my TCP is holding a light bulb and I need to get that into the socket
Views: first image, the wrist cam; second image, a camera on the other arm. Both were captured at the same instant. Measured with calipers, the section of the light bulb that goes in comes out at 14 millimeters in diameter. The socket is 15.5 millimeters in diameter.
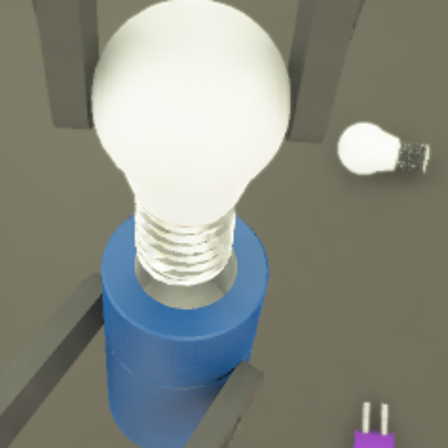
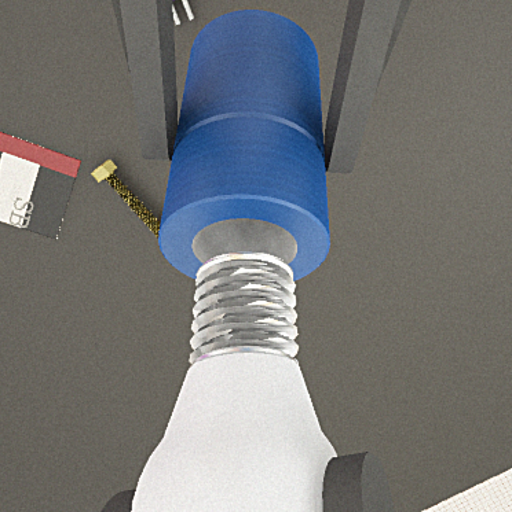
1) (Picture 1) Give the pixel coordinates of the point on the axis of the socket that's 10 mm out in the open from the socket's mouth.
(190, 224)
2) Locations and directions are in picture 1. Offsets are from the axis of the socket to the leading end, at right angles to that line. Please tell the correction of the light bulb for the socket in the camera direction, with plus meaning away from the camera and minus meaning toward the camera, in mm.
+1 mm
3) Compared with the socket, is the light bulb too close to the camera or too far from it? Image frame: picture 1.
Too close
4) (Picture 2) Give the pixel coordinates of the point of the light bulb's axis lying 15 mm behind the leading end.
(244, 381)
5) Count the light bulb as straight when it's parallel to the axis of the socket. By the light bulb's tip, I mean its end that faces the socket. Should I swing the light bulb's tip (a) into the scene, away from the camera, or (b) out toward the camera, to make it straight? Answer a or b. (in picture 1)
a
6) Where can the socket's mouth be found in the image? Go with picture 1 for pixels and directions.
(186, 264)
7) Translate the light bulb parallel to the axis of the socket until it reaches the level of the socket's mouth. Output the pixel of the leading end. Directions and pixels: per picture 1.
(182, 267)
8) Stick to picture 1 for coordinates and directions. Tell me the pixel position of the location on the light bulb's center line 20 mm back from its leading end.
(189, 152)
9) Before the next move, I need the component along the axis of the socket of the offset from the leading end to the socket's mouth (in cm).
0.5
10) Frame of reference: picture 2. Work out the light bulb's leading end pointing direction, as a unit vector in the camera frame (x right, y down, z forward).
[-0.06, -0.79, 0.62]
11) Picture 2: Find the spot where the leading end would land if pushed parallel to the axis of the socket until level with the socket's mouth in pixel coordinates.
(246, 245)
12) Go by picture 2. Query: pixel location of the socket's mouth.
(245, 249)
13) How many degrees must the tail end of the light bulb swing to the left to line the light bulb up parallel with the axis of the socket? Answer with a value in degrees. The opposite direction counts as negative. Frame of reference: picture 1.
-1
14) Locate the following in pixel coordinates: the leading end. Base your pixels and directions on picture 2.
(245, 274)
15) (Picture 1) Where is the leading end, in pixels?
(183, 249)
